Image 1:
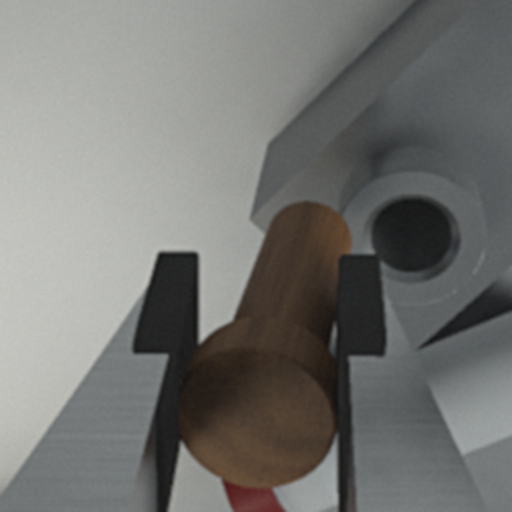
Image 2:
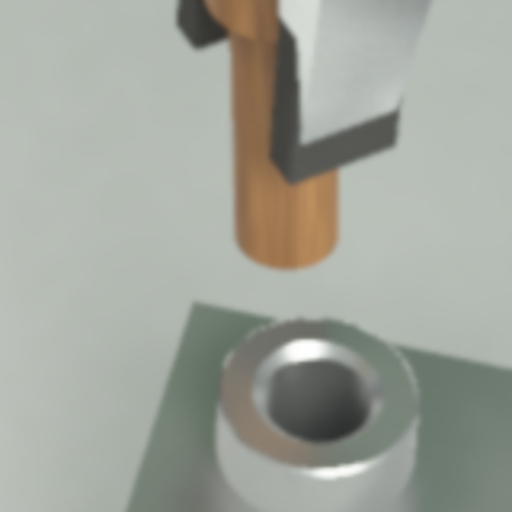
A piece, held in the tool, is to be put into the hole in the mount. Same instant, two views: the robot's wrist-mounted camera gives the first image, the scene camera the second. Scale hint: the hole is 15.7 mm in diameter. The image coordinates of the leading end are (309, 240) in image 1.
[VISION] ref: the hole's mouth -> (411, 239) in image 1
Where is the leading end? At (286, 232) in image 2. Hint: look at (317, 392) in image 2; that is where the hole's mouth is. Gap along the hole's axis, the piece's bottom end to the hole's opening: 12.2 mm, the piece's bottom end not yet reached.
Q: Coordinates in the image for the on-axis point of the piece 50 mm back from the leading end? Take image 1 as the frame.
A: (259, 405)
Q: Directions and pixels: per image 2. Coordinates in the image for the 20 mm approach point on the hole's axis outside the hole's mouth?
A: (322, 296)
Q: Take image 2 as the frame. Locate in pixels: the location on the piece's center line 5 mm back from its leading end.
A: (286, 207)
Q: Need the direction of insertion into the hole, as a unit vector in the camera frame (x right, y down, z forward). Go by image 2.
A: [0.02, 0.82, 0.57]
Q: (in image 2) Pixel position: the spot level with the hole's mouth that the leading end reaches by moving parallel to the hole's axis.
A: (284, 290)
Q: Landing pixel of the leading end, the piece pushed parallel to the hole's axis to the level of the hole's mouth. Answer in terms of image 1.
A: (312, 211)
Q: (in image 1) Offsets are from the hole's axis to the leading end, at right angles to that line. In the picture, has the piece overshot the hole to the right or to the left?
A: It has overshot to the left.
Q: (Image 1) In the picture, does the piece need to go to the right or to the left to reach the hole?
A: It needs to go to the right.
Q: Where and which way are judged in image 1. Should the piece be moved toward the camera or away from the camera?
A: away from the camera
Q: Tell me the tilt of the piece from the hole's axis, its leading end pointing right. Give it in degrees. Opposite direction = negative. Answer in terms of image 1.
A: +4
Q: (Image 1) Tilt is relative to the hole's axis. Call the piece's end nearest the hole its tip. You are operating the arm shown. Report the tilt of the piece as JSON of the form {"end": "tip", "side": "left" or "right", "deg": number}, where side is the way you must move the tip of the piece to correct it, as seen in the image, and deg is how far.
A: {"end": "tip", "side": "left", "deg": 4}
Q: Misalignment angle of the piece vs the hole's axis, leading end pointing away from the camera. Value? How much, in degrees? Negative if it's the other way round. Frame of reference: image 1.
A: 0
